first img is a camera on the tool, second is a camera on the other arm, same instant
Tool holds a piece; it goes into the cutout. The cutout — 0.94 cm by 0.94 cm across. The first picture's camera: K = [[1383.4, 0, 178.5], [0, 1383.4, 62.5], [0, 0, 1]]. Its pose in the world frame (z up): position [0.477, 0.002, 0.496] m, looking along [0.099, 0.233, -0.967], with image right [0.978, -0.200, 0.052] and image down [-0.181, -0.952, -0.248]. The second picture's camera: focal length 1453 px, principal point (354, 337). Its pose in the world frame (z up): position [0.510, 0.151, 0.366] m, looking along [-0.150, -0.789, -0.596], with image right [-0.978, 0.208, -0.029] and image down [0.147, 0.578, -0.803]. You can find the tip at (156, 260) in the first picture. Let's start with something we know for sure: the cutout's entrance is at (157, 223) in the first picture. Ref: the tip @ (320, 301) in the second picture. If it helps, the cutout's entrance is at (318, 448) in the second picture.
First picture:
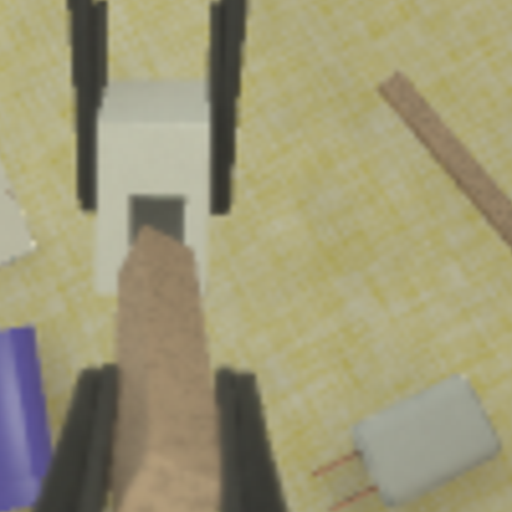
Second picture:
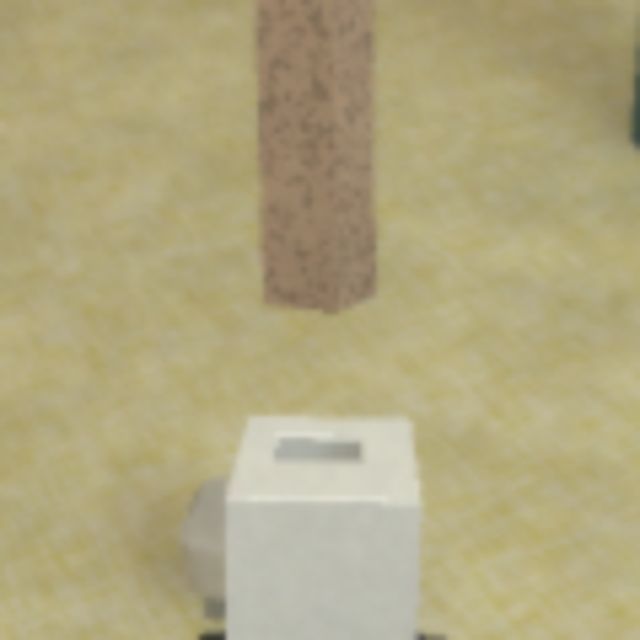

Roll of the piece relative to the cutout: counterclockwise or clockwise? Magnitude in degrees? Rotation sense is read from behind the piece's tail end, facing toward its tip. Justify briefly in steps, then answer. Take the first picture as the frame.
Across its tip, its midline runs from (130, 248) to (181, 272)
Matched to the cutout, that would run from (127, 260) to (184, 260)
So it's rolled about 27° clockwise
So: 27° clockwise
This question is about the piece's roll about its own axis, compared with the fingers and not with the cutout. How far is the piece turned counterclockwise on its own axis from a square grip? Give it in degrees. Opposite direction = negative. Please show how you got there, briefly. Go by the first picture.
Across its tip, its midline runs from (130, 248) to (181, 272)
Square in the fingers, that would run from (127, 260) to (184, 260)
So it's rolled about 27° clockwise
So: -27
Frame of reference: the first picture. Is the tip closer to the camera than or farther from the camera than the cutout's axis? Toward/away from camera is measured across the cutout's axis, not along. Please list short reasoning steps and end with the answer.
The first picture: tip at (156, 260), cutout at (157, 223)
The second picture: tip at (320, 301), cutout at (318, 448)
Let g be the gap along the axis, d the offset away from the first picture's camera, and s the offset to the right in the first picture
s ≈ 0.1 mm
In the first picture it looks 5.9 mm out along the axis: 0.28 g + 0.96 d = 5.9
In the second picture it looks 15.9 mm out along the axis: 0.96 g + 0.29 d + 0.02 s = 15.9
Solving: g = 16.1 mm, d = 1.4 mm
So: farther
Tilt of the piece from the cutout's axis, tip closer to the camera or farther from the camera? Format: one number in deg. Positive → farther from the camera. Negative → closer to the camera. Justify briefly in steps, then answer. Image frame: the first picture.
If it were straight, the piece would be seen about 18° from end-on
It's seen about 18° from end-on
Its tail end leans 18 - 18 = 0°
So: 0
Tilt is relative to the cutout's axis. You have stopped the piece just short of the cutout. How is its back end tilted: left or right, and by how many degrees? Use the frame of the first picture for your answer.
Right, 2°
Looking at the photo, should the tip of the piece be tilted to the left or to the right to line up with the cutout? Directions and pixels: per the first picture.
To the right.
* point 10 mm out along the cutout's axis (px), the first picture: (156, 240)
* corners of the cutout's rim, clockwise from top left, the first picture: (130, 195), (185, 196), (184, 250), (129, 249)
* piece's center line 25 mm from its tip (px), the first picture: (158, 316)
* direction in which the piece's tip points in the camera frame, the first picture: [-0.03, -0.17, 0.98]
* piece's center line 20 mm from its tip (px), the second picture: (316, 116)
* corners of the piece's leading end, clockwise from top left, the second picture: (263, 305), (303, 291), (376, 297), (338, 312)
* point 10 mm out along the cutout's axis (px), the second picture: (319, 360)
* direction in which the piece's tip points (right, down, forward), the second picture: [0.01, 0.98, 0.21]
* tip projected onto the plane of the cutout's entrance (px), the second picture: (318, 444)
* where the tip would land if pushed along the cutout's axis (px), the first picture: (157, 231)
